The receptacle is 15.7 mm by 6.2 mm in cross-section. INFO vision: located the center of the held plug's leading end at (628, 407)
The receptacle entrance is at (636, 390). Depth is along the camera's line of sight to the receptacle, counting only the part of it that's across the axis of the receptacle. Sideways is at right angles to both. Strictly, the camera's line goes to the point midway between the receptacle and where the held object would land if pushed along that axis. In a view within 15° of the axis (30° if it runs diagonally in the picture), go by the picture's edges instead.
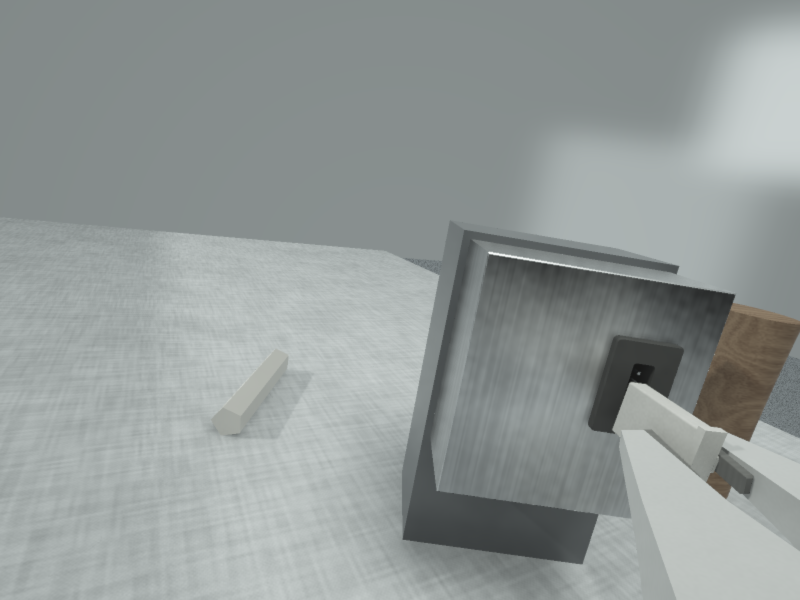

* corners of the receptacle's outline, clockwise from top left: (634, 362), (656, 366), (639, 417), (618, 413)
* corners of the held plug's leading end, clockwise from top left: (629, 381), (646, 383), (628, 432), (611, 430)
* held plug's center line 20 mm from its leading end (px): (685, 450)
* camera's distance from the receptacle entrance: 14.3 cm
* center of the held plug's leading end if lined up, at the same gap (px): (642, 395)
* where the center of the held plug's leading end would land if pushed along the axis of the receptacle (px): (623, 402)
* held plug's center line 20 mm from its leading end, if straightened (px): (671, 448)
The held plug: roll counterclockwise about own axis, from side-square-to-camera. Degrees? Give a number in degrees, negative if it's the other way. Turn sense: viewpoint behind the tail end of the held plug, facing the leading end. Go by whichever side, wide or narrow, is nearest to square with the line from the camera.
26
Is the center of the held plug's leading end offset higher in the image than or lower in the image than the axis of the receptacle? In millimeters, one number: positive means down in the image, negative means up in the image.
5
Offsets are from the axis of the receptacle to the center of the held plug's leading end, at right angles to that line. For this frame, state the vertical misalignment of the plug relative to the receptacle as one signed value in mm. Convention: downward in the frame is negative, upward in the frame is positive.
-5 mm
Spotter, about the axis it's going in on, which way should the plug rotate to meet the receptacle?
Counterclockwise
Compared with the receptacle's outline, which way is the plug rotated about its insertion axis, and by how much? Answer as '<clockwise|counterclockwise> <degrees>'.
clockwise 3
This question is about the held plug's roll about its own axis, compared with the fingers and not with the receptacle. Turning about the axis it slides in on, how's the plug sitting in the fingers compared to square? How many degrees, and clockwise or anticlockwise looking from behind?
12 degrees clockwise
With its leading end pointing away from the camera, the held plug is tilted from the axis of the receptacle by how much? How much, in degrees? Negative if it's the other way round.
-9
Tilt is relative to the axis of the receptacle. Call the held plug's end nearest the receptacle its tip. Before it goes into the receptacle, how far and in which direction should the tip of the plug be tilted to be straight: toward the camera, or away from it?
9° away from the camera
